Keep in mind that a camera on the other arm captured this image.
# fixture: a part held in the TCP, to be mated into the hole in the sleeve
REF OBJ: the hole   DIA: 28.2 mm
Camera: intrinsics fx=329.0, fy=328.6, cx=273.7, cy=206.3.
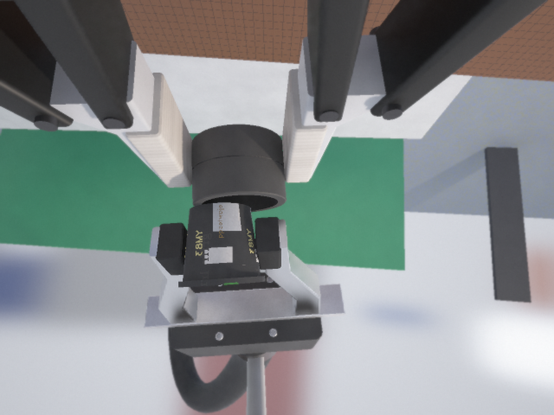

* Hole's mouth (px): (240, 204)
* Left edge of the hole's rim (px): (201, 205)
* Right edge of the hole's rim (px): (277, 203)
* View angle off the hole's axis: 78°
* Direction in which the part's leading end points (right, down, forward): [-0.06, -0.98, 0.20]
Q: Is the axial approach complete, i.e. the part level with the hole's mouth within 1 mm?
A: Yes
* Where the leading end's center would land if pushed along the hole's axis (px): (220, 209)
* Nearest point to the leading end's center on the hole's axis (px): (240, 204)
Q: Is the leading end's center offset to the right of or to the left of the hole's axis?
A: Left
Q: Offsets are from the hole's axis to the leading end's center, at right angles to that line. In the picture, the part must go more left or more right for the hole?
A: More right
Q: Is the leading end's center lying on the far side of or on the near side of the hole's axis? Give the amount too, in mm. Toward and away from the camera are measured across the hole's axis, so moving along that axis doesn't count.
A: 7.4 mm to the far side
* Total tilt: 0°
